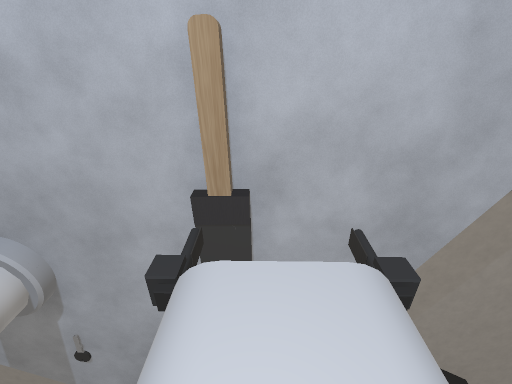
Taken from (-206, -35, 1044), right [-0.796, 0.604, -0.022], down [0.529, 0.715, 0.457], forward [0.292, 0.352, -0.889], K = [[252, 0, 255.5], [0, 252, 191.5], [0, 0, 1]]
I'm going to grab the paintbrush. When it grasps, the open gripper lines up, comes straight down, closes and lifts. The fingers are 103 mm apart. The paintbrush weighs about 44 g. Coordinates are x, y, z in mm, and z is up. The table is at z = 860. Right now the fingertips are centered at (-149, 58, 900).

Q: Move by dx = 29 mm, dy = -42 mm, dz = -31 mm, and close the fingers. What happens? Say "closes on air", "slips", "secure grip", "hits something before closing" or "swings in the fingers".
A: secure grip
